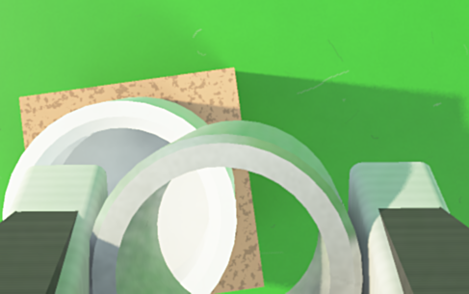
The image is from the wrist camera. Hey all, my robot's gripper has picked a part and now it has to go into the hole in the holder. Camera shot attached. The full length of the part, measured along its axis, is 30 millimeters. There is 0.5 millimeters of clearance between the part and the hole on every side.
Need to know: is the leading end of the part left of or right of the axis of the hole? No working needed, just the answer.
right
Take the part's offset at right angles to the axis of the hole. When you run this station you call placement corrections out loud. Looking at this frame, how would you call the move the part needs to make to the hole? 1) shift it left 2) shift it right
1
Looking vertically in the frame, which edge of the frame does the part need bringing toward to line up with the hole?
The bottom edge
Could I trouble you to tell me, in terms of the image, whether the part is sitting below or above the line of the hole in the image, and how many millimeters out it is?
Above, 3 mm
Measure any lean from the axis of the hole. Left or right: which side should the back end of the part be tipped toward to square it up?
Right
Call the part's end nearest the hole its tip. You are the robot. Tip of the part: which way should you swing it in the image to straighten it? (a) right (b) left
b
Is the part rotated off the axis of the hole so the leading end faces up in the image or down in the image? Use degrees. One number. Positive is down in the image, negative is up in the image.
0
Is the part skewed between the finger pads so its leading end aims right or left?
right
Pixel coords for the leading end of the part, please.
(237, 226)
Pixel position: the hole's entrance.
(119, 218)
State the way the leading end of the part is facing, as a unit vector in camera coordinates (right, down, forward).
[0.06, 0.08, 1.00]
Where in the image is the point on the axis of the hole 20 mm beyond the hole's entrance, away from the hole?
(102, 240)
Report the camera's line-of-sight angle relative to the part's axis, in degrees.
10°
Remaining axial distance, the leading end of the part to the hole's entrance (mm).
Can't tell exactly from nearly end-on: about 21 to 37 mm. A look from the side would help.
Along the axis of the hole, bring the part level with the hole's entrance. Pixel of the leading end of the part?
(235, 199)
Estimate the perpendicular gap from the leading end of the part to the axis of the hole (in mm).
20 mm
